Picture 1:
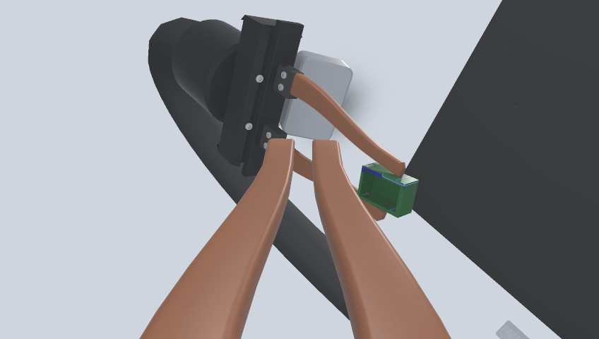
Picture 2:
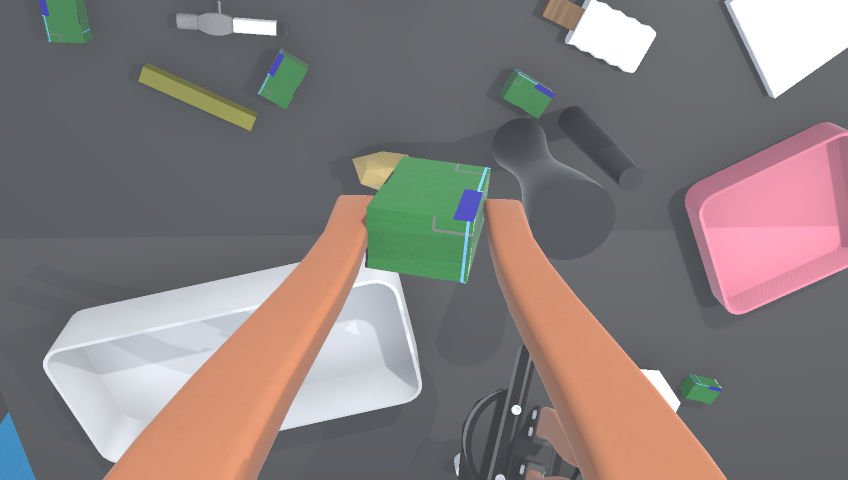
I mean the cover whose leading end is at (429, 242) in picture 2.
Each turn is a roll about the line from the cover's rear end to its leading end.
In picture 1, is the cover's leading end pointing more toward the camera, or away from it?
toward
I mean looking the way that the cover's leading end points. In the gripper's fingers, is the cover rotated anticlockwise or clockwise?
clockwise
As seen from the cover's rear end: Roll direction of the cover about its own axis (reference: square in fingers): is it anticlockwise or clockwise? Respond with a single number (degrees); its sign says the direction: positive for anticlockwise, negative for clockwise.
-10
